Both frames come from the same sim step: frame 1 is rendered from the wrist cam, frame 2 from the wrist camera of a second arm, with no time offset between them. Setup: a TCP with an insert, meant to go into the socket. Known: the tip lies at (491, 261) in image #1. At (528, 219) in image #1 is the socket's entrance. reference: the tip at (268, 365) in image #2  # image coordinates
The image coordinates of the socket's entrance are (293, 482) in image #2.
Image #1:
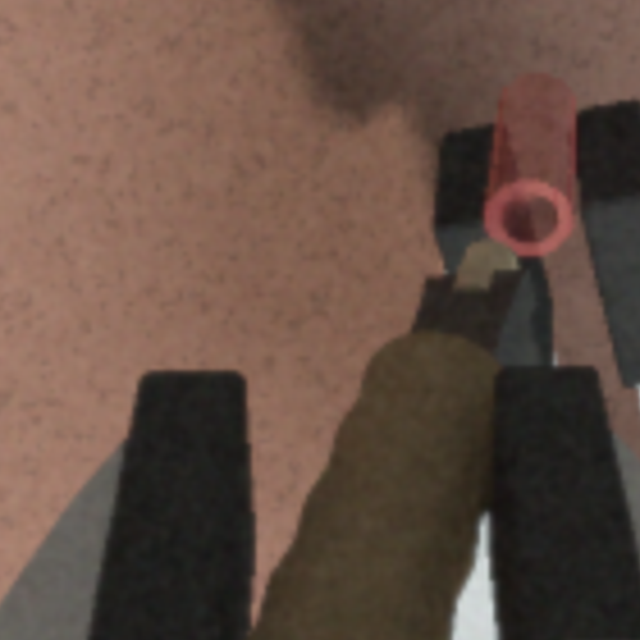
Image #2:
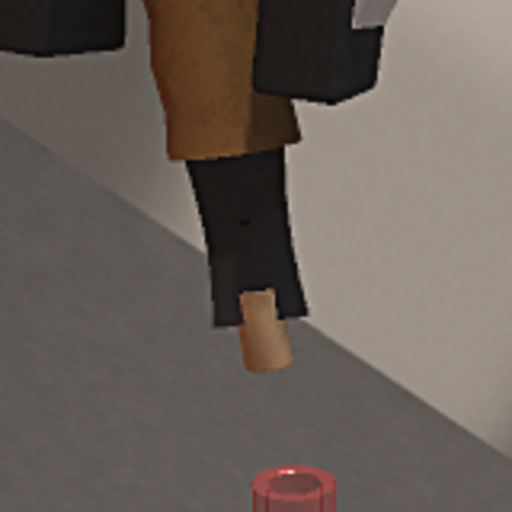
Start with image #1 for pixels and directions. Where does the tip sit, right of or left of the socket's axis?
left

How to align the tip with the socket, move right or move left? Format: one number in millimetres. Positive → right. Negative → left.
3.1

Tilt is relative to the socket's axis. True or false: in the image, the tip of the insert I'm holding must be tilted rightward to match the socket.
False

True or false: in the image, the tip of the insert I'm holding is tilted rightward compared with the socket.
True

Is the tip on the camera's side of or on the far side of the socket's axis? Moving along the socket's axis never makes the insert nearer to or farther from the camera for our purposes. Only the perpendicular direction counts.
camera's side
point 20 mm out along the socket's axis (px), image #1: (519, 338)
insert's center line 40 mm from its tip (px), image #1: (377, 566)
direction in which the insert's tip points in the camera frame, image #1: [0.22, -0.52, 0.83]
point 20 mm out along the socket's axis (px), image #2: (290, 290)
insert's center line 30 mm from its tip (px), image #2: (218, 44)
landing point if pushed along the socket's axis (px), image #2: (271, 471)
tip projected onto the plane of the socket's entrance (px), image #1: (498, 196)

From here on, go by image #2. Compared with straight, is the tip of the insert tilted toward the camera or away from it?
The tip is tilted 2.6° toward the camera.

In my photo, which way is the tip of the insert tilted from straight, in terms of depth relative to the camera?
Toward the camera

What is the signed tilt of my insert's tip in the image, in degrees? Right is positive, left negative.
7.2°
